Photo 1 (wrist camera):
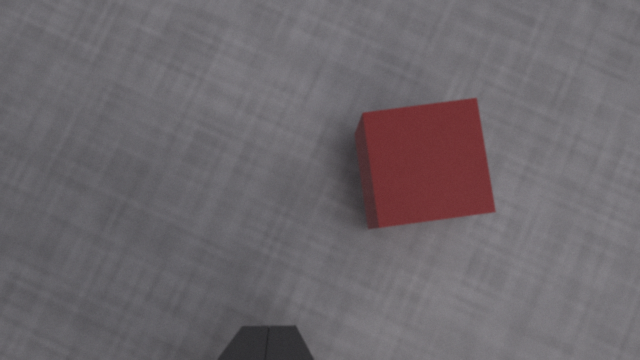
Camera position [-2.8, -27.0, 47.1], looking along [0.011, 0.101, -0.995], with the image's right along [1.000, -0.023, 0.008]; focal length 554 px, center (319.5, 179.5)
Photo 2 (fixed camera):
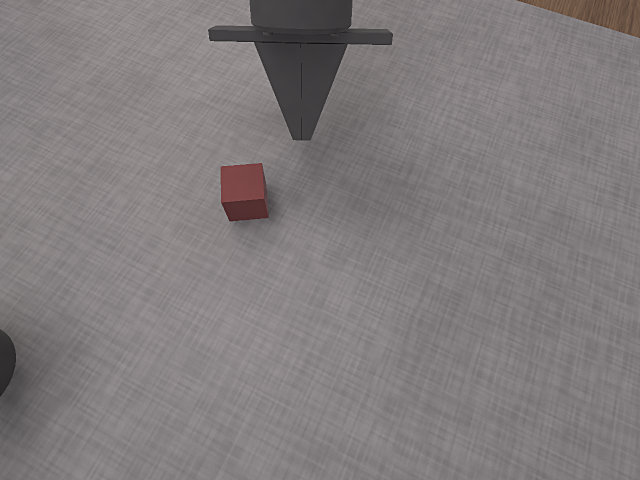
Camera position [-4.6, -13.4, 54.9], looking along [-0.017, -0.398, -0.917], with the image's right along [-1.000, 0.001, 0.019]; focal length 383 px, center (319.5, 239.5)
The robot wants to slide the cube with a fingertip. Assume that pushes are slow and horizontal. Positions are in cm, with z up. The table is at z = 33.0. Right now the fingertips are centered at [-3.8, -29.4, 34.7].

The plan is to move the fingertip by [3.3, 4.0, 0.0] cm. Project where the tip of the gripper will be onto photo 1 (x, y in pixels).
[413, 163]

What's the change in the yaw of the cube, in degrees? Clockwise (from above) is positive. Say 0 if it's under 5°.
0
